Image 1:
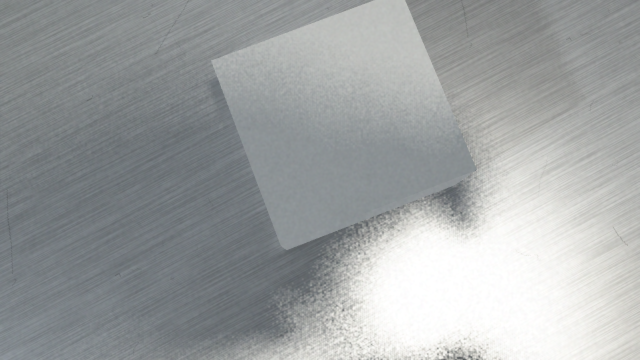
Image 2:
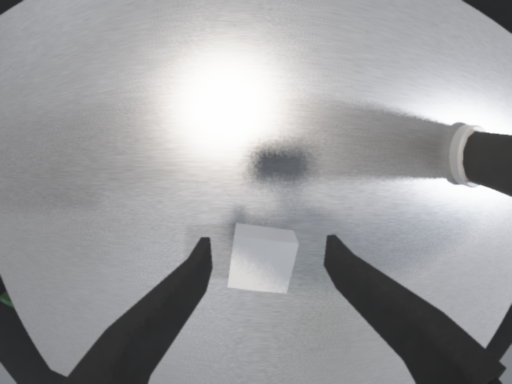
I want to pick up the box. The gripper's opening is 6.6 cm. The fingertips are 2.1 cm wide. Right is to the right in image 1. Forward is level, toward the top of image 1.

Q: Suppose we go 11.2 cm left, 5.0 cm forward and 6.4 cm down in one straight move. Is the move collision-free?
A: Yes.
